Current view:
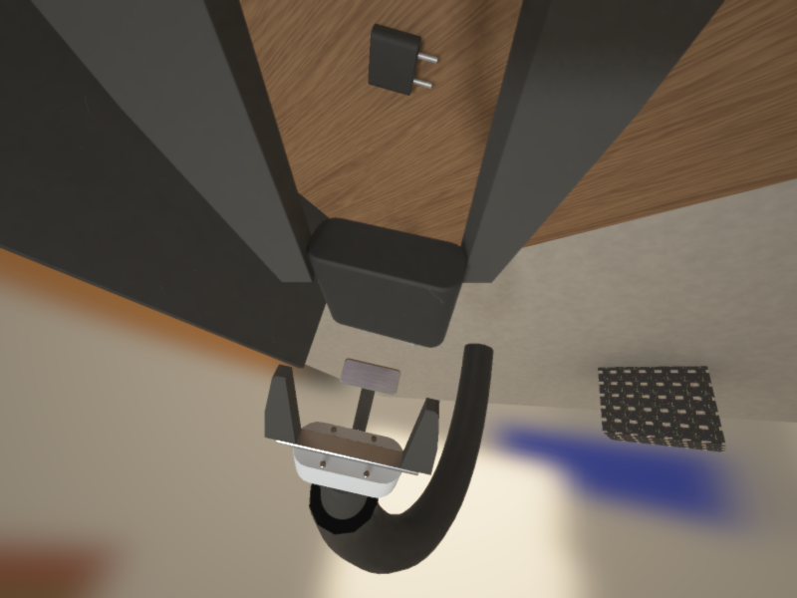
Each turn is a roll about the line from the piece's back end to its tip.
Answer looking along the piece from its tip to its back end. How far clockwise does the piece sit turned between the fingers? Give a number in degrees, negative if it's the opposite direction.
-16
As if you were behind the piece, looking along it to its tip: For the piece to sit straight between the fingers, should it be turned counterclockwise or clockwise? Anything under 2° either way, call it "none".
counterclockwise
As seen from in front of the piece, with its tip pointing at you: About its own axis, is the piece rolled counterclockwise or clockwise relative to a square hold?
counterclockwise
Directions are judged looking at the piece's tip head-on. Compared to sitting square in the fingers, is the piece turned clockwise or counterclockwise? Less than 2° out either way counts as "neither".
counterclockwise
